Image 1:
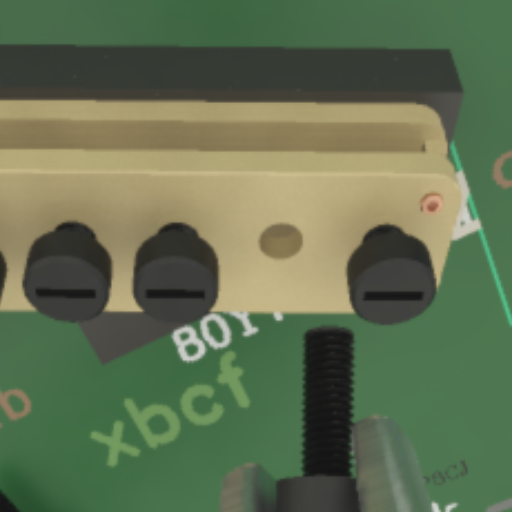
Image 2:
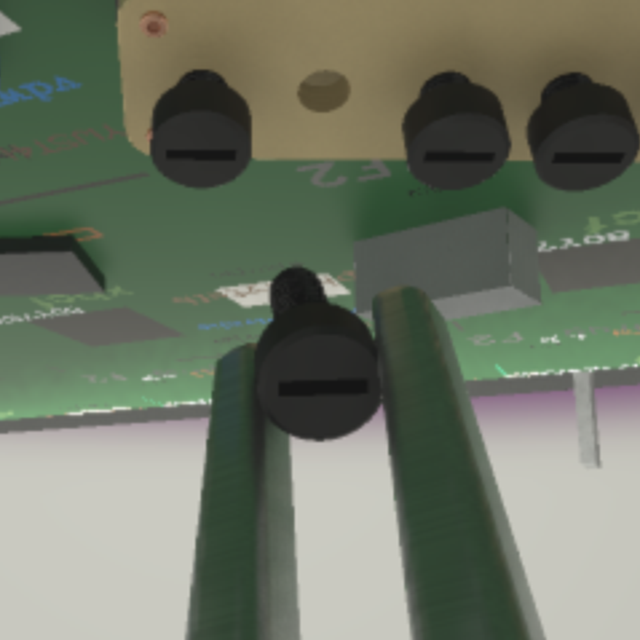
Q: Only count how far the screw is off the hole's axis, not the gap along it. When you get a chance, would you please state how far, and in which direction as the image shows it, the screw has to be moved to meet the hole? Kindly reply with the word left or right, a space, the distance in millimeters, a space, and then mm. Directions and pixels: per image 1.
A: left 6.7 mm

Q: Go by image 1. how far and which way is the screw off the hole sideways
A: 6.7 mm right

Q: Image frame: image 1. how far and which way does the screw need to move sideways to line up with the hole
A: 6.7 mm left

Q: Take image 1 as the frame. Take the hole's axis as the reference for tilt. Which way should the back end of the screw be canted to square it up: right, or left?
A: It should be canted right.

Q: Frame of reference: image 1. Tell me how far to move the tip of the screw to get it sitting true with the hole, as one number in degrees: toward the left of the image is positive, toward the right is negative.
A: 6°

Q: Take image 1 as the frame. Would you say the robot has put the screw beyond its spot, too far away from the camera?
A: No

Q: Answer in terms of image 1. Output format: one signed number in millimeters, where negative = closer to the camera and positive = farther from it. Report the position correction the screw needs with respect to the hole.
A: 7.9

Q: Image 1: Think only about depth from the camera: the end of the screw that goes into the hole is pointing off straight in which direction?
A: Toward the camera

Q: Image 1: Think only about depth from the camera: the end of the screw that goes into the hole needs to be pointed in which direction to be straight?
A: Away from the camera

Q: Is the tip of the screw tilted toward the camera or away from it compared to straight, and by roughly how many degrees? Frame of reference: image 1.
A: Toward the camera, 28°
